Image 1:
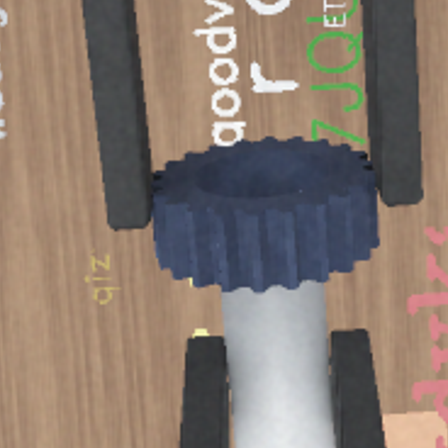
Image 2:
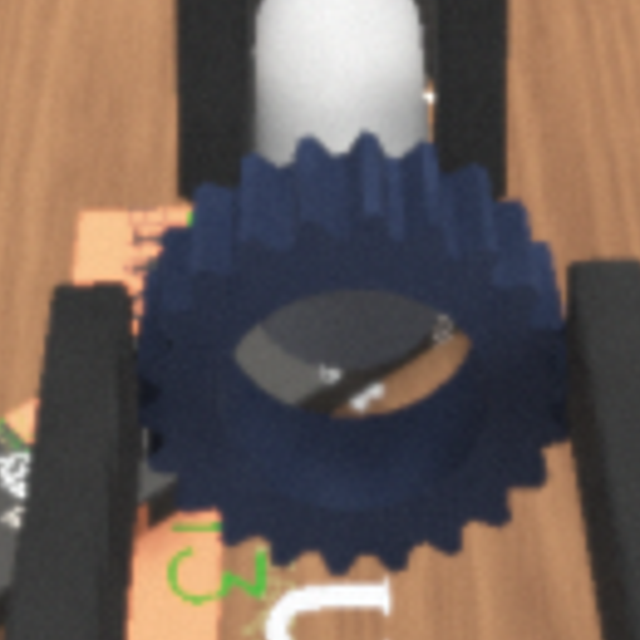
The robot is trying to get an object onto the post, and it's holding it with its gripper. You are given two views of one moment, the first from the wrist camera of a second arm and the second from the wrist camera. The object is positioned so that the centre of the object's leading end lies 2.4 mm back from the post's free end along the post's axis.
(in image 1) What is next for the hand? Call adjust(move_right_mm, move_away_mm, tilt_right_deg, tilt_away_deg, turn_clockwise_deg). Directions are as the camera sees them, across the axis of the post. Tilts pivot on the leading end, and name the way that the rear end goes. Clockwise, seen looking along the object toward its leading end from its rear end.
adjust(0.1, -0.1, 0, 0, 0)
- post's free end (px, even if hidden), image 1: (270, 261)
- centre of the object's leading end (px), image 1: (267, 244)
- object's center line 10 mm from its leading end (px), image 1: (262, 173)
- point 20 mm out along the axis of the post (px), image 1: (258, 117)
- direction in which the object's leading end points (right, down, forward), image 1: [0.07, 0.96, 0.28]
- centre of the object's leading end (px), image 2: (350, 311)
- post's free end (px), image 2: (348, 290)
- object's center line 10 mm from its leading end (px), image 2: (354, 401)
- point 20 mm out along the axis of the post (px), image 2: (355, 474)
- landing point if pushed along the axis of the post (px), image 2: (350, 291)
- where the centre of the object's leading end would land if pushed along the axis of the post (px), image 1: (269, 261)
